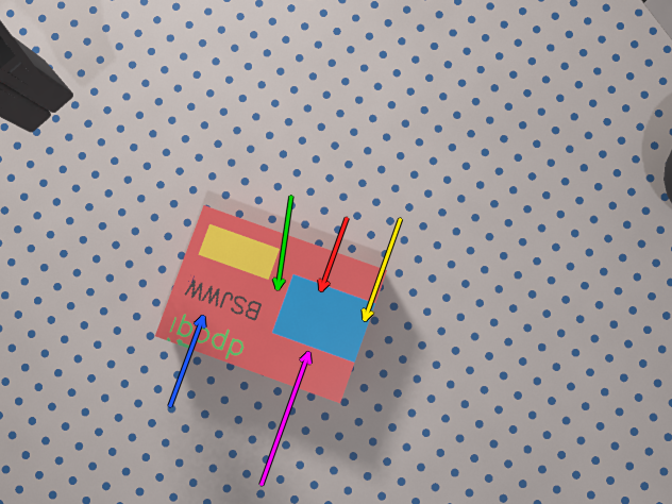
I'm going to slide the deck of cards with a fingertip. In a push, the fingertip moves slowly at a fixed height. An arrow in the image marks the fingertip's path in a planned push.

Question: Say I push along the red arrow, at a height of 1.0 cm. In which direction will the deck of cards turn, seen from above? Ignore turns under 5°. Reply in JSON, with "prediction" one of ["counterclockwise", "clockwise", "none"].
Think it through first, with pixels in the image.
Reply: The push goes from [346, 218] to [321, 289].
In the image, it goes mostly down.
The center of mass is at [274, 302].
The push's line passes right of the center of mass.
Pushing down, right of the center of mass, turns it clockwise.
Answer: {"prediction": "clockwise"}
